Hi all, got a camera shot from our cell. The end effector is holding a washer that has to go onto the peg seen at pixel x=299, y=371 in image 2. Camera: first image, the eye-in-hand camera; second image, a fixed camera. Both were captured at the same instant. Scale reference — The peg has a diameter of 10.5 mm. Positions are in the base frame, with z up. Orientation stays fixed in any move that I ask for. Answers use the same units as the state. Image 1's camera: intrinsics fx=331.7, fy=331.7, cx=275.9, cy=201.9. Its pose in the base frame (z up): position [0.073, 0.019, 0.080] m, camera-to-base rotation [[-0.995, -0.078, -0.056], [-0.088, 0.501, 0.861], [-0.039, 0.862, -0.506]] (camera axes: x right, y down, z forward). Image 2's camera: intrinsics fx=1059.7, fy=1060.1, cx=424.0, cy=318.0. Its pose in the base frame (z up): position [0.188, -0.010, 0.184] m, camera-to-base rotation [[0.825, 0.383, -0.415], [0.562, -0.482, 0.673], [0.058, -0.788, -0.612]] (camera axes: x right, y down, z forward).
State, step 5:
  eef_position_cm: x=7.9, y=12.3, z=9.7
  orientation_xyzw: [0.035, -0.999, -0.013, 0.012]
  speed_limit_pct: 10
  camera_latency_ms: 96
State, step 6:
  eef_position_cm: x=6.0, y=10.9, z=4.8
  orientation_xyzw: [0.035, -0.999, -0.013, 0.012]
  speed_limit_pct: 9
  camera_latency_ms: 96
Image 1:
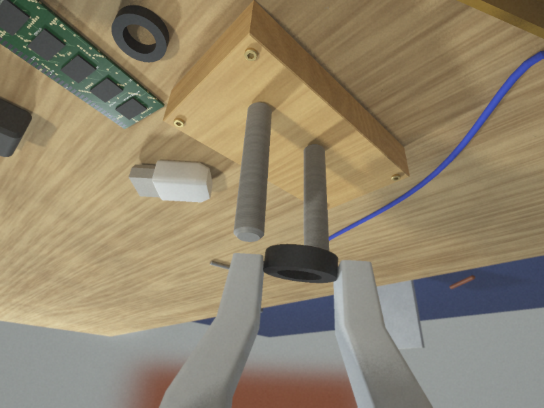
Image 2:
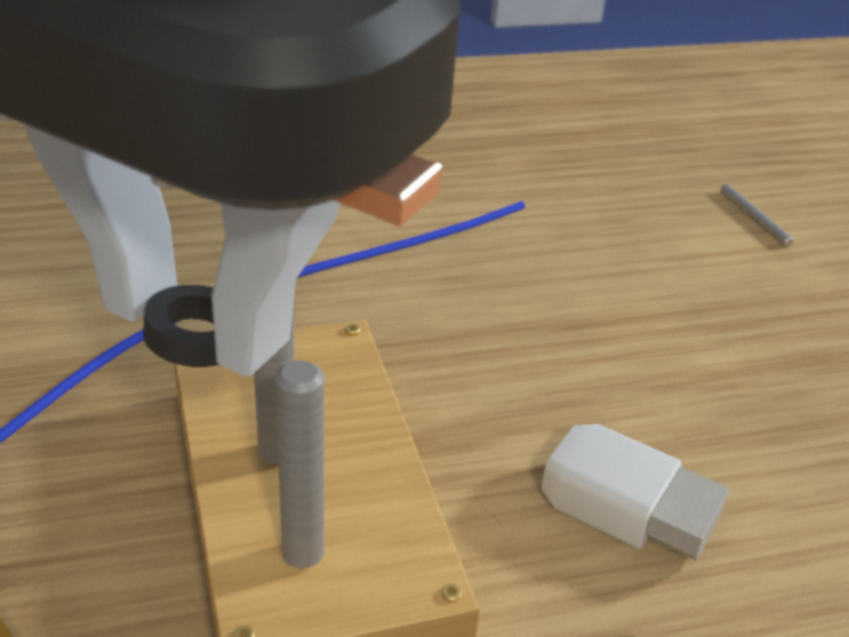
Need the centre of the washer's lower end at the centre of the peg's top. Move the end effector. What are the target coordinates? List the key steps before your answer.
Now at x=6.0, y=10.9, z=4.8
Move by x=1.6, y=1.4, z=-1.0
x: 6.0 + 1.6 = 7.6
y: 10.9 + 1.4 = 12.3
z: 4.8 - 1.0 = 3.8
Final answer: x=7.6, y=12.3, z=3.8
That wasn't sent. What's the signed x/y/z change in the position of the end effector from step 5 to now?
x=-1.9, y=-1.4, z=-4.9
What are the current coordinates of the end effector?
x=6.0, y=10.9, z=4.8
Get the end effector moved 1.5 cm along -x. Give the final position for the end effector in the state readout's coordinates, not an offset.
x=4.5, y=10.9, z=4.8
